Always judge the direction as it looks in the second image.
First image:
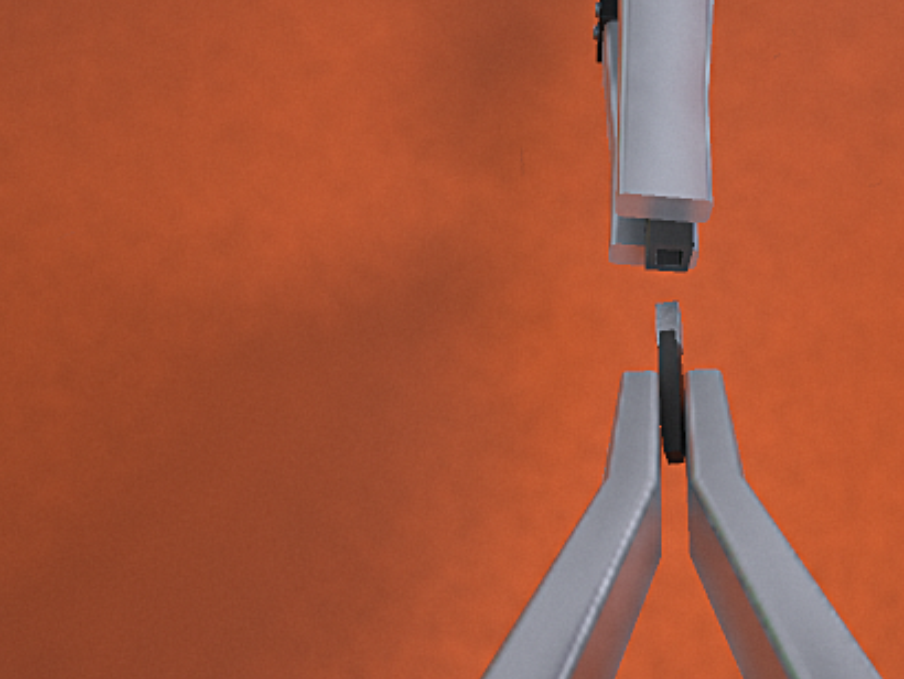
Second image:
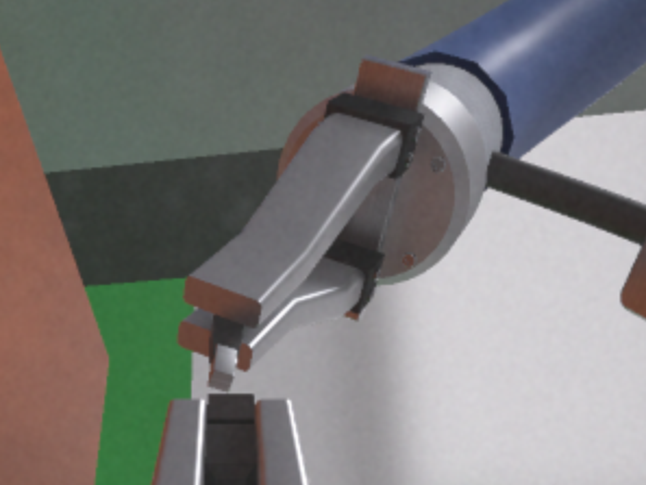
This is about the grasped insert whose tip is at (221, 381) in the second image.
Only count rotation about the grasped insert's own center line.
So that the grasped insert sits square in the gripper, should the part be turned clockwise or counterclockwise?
counterclockwise
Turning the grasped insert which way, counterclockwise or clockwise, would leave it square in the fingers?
counterclockwise
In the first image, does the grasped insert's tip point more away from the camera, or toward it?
away
